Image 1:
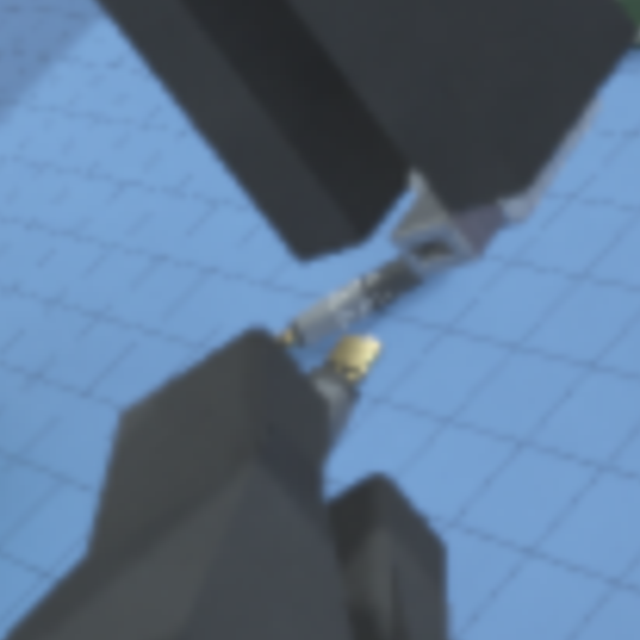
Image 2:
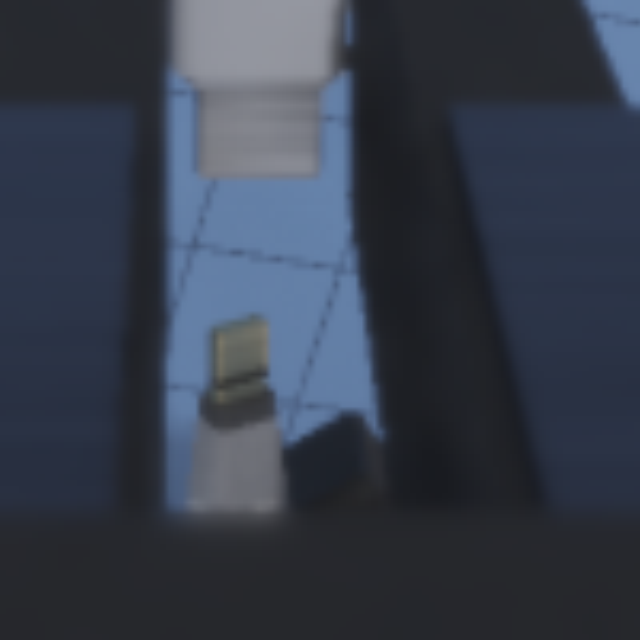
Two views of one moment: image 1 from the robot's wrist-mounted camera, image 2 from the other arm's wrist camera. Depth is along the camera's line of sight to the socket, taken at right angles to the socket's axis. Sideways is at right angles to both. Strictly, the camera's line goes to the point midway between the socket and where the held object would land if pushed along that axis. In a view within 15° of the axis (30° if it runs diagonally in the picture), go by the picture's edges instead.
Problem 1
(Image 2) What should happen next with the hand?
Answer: Twist the held insert 29.4° counterclockwise, as seen from its tail end. Shift the held insert 1.1 mm right. Then slide it straight in.
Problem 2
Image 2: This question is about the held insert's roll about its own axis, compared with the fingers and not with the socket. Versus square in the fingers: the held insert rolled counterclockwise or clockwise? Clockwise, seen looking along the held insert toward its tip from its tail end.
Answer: Clockwise
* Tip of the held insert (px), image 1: (363, 342)
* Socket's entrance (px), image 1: (431, 251)
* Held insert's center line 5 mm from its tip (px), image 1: (334, 384)
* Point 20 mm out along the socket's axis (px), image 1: (317, 413)
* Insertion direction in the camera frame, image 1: [0.46, -0.61, 0.65]
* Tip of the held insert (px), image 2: (238, 323)
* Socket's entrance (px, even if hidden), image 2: (257, 163)
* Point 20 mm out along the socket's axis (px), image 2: (255, 450)
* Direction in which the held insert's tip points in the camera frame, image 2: [0.00, -0.93, -0.36]
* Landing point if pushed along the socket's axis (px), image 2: (240, 162)
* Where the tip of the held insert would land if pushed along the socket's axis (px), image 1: (424, 256)
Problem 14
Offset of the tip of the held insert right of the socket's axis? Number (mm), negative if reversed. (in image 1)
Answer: -0.3
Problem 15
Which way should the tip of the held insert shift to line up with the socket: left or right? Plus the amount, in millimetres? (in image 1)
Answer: 0.3 mm right
